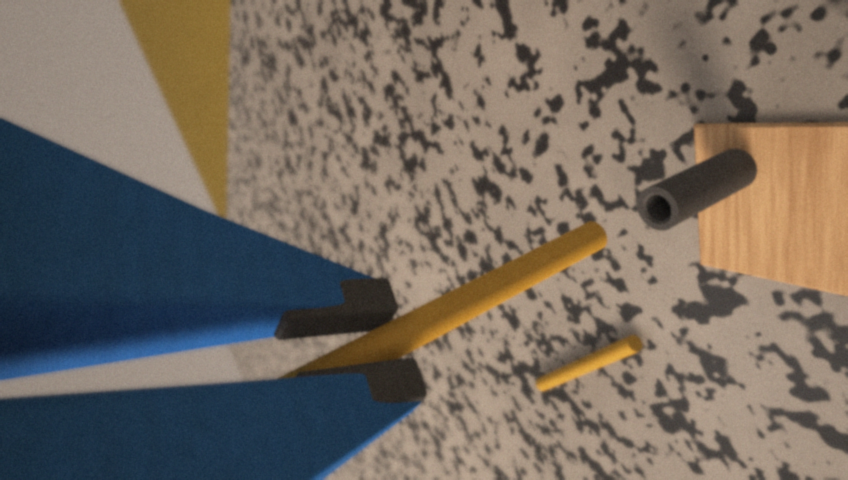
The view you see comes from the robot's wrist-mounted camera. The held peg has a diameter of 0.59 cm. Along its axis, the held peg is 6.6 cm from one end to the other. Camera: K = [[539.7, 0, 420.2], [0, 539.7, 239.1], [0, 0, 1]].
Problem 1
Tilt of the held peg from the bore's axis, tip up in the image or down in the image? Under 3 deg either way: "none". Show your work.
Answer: Tip at (595, 235)
50 mm back along its center line: (376, 349)
If it were straight, that would be at (377, 344)
The difference has a component of 3.5 px down in the image
At about 6.47 px/mm, that's 3.5 / 6.47 = 0.5 mm
Its rear end leans asin(0.5 / 50) = 1° that way, so its tip points up in the image
So: none
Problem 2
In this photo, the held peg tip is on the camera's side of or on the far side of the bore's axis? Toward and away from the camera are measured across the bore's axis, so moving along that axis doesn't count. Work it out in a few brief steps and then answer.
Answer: Tip at (595, 235), bore at (656, 208)
Gap along the axis ≈ 22.3 mm
Pushed straight in, it lands at (665, 199)
Its miss has a component of 11.7 px towards the camera
Scale that way ≈ 3.82 px/mm
Offset = 11.7 / 3.82 = 3.1 mm
So: Camera's side
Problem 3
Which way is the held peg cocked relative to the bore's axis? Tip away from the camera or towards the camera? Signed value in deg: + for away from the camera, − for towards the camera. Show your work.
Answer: Tip at (595, 235)
50 mm back along its center line: (376, 349)
If it were straight, that would be at (377, 344)
The difference has a component of 2.4 px away from the camera
At about 2.01 px/mm, that's 2.4 / 2.01 = 1.2 mm
Its rear end leans asin(1.2 / 50) = 1° that way, so its tip points towards the camera
So: -1
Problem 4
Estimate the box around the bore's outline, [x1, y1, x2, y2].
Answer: [644, 195, 669, 222]
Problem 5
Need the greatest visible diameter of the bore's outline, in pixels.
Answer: 28 px
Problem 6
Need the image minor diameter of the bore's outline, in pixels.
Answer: 23 px
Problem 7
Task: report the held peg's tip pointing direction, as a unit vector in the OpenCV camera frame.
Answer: [0.83, -0.36, 0.43]
